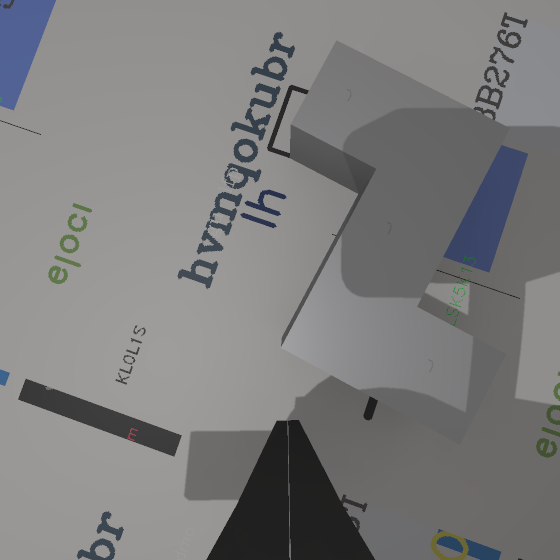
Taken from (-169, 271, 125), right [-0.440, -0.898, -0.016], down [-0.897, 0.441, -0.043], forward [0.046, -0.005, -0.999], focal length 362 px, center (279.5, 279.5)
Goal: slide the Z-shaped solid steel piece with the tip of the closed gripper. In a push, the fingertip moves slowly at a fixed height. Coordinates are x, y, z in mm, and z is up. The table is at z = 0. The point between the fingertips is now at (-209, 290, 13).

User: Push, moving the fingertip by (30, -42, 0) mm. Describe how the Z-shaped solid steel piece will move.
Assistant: It slides along with almost no turn.
